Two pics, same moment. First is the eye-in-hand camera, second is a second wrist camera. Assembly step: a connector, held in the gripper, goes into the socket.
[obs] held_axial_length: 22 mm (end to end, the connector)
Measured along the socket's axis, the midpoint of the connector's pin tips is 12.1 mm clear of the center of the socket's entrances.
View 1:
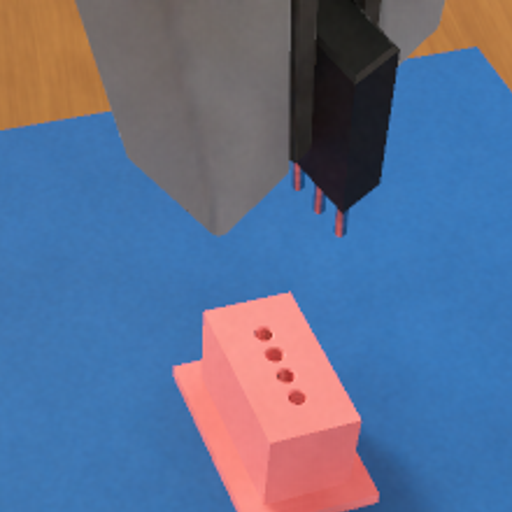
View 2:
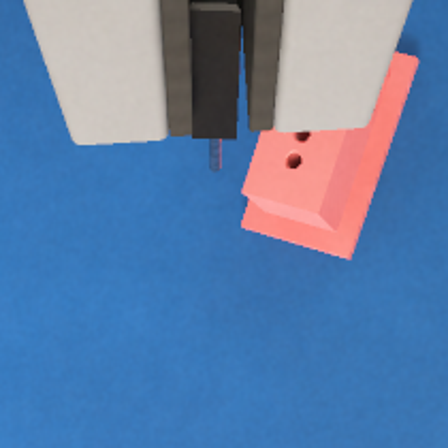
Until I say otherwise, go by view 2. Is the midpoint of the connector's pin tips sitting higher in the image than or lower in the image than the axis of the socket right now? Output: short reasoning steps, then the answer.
Tip at (216, 125), socket at (307, 119)
Gap along the axis ≈ 12.1 mm
Pushed straight in, it lands at (257, 165)
Its miss has a component of 40.2 px down in the image
Scale that way ≈ 10.9 px/mm
Offset = 40.2 / 10.9 = 3.7 mm
Answer: lower
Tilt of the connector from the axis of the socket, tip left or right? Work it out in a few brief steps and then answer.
Tip at (216, 125)
10 mm back along its center line: (217, 51)
If it were straight, that would be at (175, 85)
The difference has a component of 38.2 px right
At about 12.3 px/mm, that's 38.2 / 12.3 = 3.1 mm
Its top leans asin(3.1 / 10) = 18° that way, so its tip points left
Answer: left
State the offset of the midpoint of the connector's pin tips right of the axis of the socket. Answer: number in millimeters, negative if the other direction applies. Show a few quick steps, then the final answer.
Tip at (216, 125), socket at (307, 119)
Gap along the axis ≈ 12.1 mm
Pushed straight in, it lands at (257, 165)
Its miss has a component of 49.8 px left
Scale that way ≈ 10.24 px/mm
Offset = 49.8 / 10.24 = 4.9 mm
Answer: -4.9
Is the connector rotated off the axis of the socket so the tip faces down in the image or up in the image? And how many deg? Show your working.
Tip at (216, 125)
10 mm back along its center line: (217, 51)
If it were straight, that would be at (175, 85)
The difference has a component of 32.8 px up in the image
At about 13.48 px/mm, that's 32.8 / 13.48 = 2.4 mm
Its top leans asin(2.4 / 10) = 14° that way, so its tip points down in the image
Answer: down, 14°
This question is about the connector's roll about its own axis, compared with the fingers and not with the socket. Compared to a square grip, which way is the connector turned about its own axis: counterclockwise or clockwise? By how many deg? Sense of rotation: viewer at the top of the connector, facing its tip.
clockwise, 6°
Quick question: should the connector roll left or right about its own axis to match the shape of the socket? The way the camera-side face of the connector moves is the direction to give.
left
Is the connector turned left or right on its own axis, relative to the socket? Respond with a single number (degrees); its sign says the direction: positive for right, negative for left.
19
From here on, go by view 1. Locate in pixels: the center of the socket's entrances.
(280, 364)
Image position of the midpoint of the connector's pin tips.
(308, 196)
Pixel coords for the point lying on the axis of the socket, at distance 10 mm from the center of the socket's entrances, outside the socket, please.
(290, 269)
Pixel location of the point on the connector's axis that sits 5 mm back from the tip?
(310, 160)
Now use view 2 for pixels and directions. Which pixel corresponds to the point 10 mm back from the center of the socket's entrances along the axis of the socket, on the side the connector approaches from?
(278, 82)
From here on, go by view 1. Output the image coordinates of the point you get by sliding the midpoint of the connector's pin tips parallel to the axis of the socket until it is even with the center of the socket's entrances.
(294, 315)
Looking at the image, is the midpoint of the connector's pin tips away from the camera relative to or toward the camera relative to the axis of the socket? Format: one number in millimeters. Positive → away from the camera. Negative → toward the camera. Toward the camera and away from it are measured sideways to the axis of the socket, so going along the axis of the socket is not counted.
6.1
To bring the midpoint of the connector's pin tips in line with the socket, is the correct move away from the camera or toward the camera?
toward
